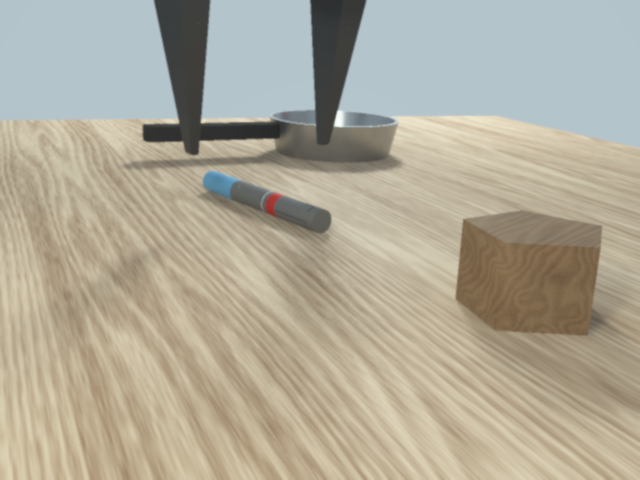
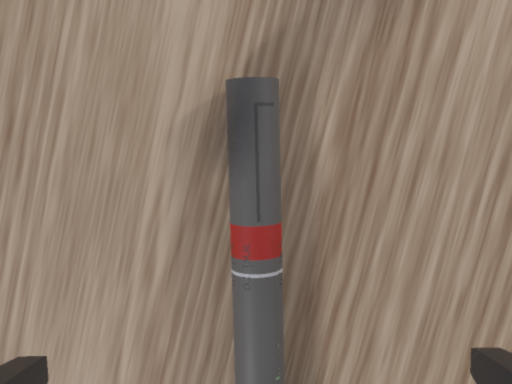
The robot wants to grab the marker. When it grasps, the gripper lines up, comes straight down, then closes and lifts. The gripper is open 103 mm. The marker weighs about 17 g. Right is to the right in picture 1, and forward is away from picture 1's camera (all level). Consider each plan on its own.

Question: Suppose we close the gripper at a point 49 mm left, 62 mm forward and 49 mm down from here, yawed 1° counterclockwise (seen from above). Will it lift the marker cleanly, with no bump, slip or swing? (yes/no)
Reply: no

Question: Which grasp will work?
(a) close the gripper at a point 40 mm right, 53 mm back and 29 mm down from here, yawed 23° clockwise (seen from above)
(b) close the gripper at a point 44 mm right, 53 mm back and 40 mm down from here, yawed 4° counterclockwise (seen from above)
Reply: (b)

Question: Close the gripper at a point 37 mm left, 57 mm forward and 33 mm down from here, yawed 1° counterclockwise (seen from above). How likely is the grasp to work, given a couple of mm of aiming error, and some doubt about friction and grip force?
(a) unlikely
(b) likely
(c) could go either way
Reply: c

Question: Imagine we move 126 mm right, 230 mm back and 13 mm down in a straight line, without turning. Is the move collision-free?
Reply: No.

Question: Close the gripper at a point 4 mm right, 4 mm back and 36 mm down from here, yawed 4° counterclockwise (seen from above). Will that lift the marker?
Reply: Yes

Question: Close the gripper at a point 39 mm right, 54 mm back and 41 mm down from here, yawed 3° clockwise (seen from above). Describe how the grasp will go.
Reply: It's held firmly, and lifts cleanly.

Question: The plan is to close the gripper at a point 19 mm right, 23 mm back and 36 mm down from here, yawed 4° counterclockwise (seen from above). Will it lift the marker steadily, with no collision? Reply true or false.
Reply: true

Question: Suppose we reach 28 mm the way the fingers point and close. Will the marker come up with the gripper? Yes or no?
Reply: No

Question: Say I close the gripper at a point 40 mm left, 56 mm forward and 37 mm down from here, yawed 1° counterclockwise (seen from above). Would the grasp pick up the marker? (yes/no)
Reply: yes

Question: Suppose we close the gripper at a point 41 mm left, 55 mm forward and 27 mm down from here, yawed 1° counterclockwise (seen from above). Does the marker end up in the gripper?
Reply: No.

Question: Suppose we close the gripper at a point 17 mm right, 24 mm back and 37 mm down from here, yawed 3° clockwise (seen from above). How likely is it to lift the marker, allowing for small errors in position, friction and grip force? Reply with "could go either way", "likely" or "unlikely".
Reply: likely
